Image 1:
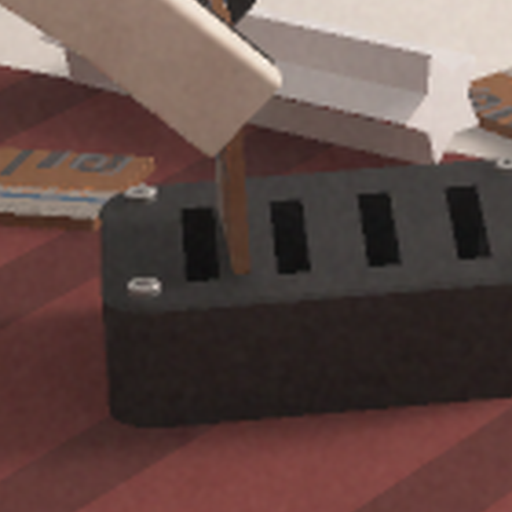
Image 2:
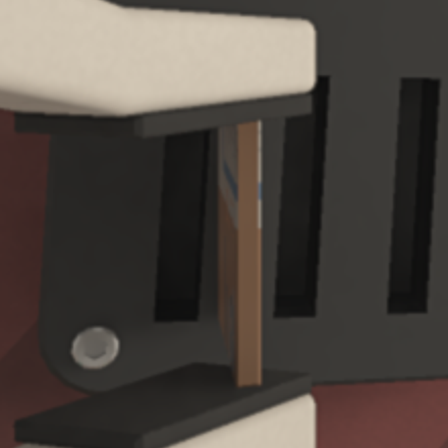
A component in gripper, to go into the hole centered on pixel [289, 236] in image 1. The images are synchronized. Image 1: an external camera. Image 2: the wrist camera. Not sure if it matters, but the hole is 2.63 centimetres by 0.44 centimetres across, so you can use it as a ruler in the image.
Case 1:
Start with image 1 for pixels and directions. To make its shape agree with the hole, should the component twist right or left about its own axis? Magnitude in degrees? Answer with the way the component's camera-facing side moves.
left, 3°
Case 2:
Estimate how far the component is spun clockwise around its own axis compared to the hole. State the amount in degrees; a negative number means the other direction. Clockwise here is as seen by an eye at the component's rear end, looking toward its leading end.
-3
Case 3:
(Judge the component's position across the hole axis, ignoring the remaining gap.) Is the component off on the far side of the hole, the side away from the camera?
No
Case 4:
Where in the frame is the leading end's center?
(234, 241)
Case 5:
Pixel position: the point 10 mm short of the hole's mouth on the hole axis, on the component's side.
(286, 166)
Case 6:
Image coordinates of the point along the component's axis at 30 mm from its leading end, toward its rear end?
(221, 28)
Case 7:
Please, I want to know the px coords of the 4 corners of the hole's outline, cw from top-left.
(269, 201), (301, 199), (311, 272), (277, 274)
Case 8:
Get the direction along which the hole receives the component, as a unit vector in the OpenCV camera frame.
[0.01, 0.96, 0.27]
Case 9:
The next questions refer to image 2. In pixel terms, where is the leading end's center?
(229, 202)
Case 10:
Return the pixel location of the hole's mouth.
(301, 196)
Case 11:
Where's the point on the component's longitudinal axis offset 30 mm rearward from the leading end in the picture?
(247, 249)
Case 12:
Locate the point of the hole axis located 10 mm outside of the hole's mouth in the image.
(311, 209)
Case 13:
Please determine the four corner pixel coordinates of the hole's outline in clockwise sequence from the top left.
(287, 74), (330, 75), (316, 317), (272, 318)
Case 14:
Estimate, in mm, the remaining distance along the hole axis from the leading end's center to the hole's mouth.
0.2 mm
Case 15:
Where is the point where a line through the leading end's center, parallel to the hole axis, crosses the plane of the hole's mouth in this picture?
(228, 202)
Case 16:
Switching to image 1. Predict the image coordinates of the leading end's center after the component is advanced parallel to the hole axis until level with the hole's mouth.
(234, 242)
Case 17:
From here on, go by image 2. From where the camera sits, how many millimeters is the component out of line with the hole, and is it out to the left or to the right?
7.4 mm, to the left
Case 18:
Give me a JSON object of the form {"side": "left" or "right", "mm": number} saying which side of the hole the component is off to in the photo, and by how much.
{"side": "left", "mm": 7.4}
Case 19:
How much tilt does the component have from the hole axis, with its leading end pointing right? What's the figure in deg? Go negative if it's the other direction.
0
